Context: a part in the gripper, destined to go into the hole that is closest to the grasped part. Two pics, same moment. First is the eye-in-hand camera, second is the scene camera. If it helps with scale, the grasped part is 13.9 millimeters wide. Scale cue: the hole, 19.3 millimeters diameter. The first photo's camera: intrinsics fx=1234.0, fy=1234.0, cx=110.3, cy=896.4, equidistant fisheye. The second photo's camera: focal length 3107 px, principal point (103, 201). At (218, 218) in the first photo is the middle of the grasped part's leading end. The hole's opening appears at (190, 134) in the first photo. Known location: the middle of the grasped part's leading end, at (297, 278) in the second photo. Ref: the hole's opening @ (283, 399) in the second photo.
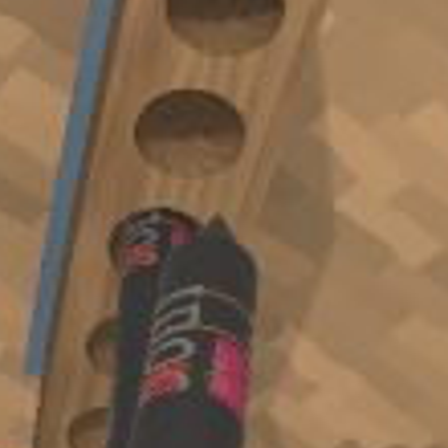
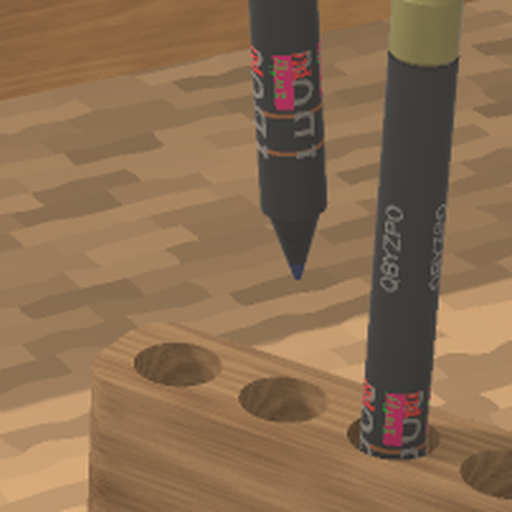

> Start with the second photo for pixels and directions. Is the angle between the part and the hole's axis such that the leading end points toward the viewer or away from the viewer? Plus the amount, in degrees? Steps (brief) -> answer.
If it were straight, the part would be seen about 62° from end-on
It's seen about 59° from end-on
Its tail end leans 62 - 59 = 3° toward the viewer, so its leading end points away from the viewer
Final answer: 3° away
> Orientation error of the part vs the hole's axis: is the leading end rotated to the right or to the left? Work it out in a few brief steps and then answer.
Leading end at (297, 278)
50 mm back along its center line: (286, 66)
If it were straight, that would be at (311, 61)
The difference has a component of 24.0 px to the left
At about 4.96 px/mm, that's 24.0 / 4.96 = 4.8 mm
Its tail end leans asin(4.8 / 50) = 6° that way, so its leading end points to the right
Final answer: Right
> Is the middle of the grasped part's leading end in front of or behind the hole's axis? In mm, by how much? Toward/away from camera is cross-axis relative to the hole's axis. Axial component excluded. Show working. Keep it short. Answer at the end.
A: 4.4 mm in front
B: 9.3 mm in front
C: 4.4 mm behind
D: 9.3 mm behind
The second photo: leading end at (297, 278), hole at (283, 399)
The first photo: leading end at (218, 218), hole at (190, 134)
Let g be the gap along the axis, d the offset away from the second photo's camera, and s the offset to the right in the second photo
s ≈ 1.4 mm
In the second photo it looks 25.7 mm out along the axis: 0.86 g + 0.5 d = 25.7
In the first photo it looks 4.6 mm across the axis (right is positive): 0.96 d + 0.28 s = 4.6
Solving: g = 27.3 mm, d = 4.4 mm
Final answer: C
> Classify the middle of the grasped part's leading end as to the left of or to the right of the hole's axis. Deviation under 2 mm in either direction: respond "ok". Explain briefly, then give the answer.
Leading end at (297, 278), hole at (283, 399)
Gap along the axis ≈ 27.1 mm
Pushed straight in, it lands at (290, 389)
Its miss has a component of 6.4 px to the right
Scale that way ≈ 4.7 px/mm
Offset = 6.4 / 4.7 = 1.4 mm
Final answer: ok
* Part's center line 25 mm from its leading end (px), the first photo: (207, 300)
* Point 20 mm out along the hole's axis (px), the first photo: (189, 193)
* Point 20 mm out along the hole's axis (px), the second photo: (288, 317)
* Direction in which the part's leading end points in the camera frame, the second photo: [0.08, 0.87, 0.49]
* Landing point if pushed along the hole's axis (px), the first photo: (217, 135)
